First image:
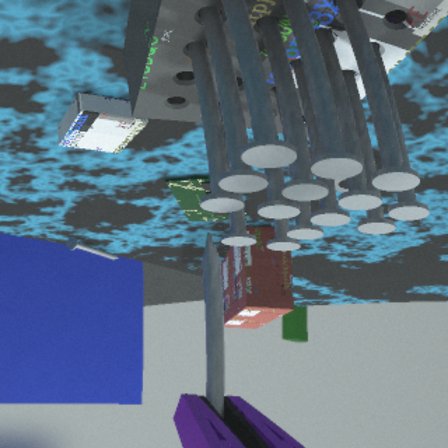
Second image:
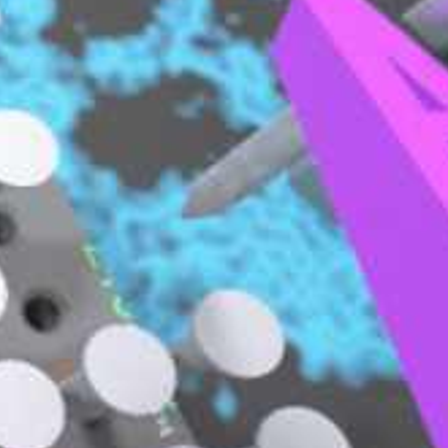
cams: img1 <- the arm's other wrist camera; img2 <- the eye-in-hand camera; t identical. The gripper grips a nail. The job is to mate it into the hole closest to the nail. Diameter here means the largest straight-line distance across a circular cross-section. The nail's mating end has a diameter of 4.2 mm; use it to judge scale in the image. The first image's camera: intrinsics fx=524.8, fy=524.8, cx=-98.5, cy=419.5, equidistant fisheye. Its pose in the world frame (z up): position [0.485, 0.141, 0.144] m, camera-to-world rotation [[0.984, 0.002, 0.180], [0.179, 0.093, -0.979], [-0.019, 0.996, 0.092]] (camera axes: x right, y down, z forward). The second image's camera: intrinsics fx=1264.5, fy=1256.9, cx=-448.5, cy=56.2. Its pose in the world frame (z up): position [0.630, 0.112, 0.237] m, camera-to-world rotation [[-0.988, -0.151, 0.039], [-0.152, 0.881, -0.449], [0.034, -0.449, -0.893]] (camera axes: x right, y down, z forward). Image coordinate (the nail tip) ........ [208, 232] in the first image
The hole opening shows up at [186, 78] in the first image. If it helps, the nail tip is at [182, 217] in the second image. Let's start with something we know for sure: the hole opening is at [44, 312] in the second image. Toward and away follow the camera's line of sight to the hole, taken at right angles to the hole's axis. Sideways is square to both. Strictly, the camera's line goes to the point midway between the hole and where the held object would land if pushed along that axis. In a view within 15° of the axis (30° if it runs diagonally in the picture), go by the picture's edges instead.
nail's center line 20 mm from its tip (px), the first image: [214, 323]
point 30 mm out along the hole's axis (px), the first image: [202, 192]
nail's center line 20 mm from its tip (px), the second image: [279, 144]
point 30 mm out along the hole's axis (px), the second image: [145, 241]
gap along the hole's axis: 39.4 mm
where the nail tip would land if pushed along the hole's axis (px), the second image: [41, 315]
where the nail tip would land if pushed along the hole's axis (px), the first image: [189, 78]
